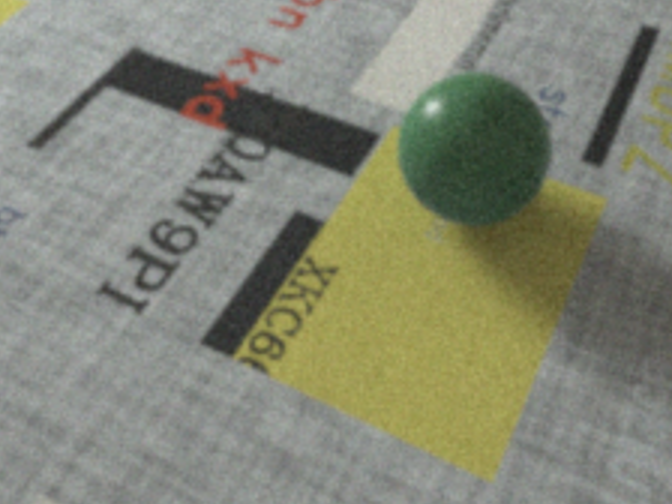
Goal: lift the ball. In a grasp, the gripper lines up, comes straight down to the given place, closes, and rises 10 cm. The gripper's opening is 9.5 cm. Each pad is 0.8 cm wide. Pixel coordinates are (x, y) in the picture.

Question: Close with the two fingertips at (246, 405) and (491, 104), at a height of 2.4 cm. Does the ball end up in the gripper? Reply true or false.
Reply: false
